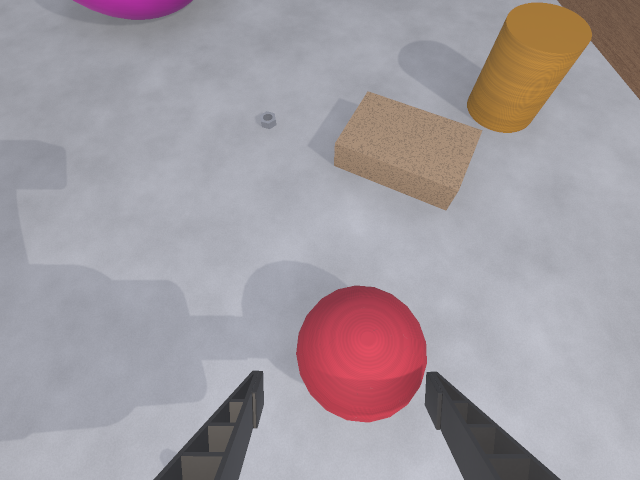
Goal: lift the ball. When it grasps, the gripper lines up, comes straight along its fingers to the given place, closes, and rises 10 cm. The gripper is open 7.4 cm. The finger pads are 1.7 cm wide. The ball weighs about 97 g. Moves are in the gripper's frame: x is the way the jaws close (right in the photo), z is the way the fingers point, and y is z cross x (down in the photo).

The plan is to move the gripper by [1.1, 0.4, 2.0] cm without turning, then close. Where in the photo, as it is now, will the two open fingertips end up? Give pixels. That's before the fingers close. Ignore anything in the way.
[291, 372] and [435, 372]

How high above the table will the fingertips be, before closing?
3.4 cm

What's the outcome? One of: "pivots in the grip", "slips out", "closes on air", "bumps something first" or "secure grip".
secure grip

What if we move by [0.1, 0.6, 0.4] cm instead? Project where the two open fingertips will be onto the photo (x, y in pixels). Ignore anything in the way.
[267, 394] and [424, 395]

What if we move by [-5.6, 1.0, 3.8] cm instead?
[178, 364] and [307, 364]

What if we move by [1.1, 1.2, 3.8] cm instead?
[295, 368] and [424, 368]
